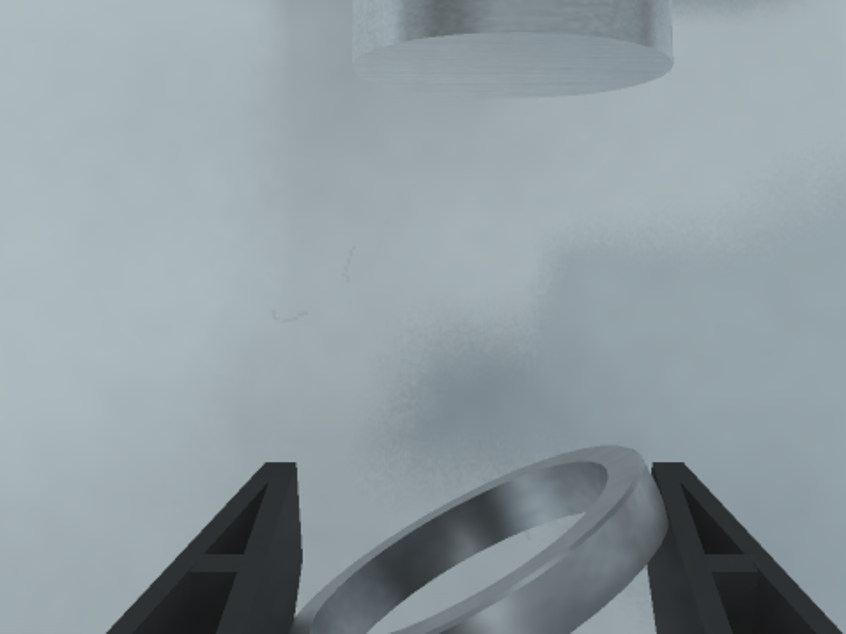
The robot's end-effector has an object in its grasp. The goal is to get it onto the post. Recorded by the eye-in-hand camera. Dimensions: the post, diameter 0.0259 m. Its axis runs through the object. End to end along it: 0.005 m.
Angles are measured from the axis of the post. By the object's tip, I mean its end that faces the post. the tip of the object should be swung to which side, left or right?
right
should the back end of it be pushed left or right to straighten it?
left
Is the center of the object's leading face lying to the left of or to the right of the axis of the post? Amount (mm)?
4 mm left
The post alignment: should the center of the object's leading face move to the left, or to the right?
Right
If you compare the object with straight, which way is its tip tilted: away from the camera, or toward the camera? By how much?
Toward the camera, 6 degrees
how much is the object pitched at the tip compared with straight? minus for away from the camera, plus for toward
+6°
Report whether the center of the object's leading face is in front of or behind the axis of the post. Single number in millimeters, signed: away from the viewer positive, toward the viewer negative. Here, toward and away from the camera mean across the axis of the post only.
6
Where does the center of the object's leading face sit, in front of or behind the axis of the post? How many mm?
6 mm behind
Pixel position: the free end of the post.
x=511, y=69
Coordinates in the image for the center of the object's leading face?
x=460, y=546
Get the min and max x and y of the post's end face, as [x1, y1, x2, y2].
[352, 32, 672, 98]
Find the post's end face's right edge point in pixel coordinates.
x=670, y=69
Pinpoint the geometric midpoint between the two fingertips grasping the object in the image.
x=474, y=511
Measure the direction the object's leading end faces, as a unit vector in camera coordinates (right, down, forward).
[-0.45, -0.89, 0.07]
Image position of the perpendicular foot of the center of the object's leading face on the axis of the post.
x=514, y=560
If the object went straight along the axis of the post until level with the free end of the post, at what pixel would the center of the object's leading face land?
x=461, y=83
